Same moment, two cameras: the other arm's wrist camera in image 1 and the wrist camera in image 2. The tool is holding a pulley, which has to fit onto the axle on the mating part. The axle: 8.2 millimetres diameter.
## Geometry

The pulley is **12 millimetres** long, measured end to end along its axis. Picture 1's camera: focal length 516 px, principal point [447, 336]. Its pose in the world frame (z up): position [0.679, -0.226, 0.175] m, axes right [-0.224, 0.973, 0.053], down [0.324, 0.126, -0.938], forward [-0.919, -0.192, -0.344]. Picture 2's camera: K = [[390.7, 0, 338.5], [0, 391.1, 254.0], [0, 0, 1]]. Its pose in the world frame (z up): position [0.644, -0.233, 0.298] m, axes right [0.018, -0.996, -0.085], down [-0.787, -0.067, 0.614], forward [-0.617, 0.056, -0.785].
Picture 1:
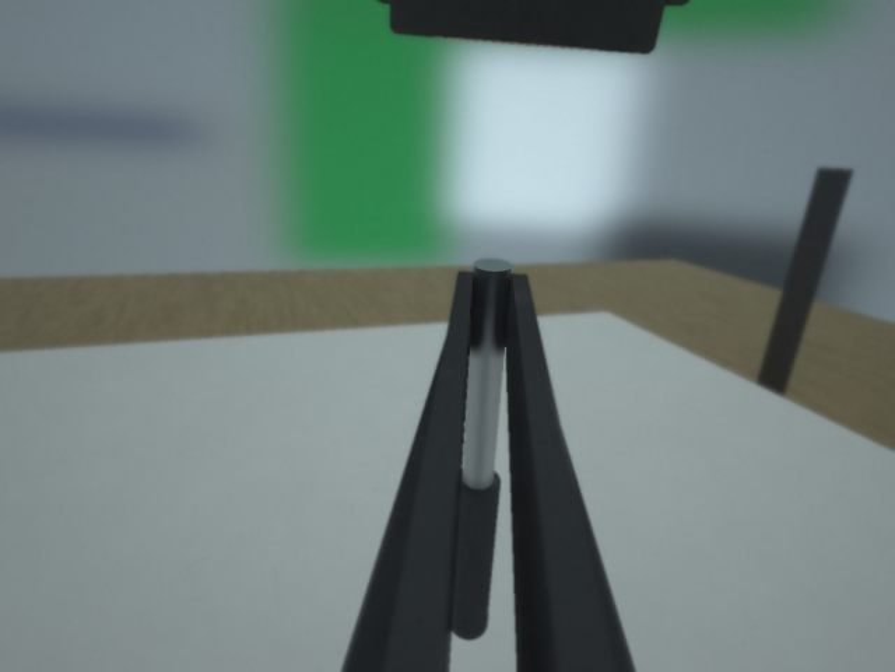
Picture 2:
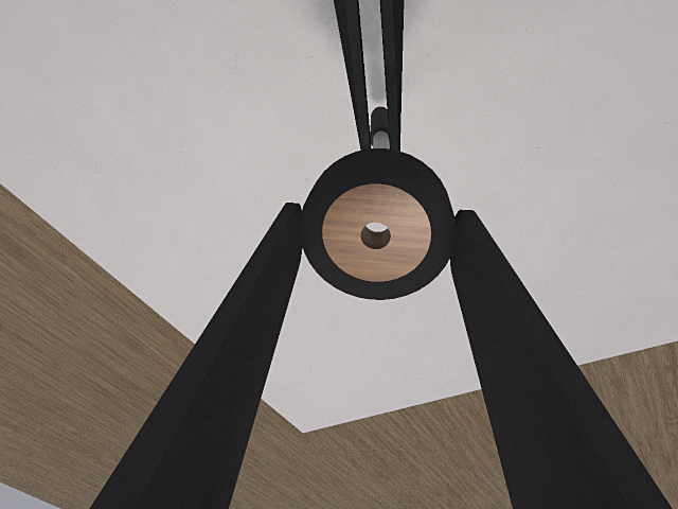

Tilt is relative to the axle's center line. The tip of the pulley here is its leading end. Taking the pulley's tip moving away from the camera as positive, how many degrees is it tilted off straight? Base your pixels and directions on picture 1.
2°
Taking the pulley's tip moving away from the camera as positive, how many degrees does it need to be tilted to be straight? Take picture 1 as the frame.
-2°
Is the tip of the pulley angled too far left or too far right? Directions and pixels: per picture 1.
Too far left
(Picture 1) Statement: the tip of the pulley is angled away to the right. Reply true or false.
false
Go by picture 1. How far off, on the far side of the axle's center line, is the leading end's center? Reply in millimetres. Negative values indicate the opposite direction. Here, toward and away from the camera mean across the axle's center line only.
0.6
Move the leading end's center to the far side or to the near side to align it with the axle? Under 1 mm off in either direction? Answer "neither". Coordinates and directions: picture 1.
neither
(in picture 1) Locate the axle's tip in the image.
[492, 264]
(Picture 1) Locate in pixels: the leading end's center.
[519, 44]
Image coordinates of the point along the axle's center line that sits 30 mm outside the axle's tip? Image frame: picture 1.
[503, 109]
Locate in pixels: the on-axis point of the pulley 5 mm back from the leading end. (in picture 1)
[523, 10]
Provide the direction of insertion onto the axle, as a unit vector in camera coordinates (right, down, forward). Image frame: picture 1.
[-0.03, 0.89, 0.46]
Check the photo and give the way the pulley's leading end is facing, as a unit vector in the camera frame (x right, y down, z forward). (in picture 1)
[-0.07, 0.87, 0.49]
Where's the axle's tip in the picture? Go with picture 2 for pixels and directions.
[382, 175]
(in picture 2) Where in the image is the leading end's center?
[377, 219]
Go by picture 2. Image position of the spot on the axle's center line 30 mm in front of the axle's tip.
[383, 204]
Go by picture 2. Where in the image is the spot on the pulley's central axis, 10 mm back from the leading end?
[375, 233]
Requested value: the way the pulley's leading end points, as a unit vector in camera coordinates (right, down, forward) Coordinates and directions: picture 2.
[0.14, -0.48, 0.87]
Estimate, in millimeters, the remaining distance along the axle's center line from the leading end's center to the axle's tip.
40.5 mm
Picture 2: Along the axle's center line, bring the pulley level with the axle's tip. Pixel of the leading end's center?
[377, 176]
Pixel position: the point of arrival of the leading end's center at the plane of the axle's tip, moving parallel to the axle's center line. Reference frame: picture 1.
[502, 264]
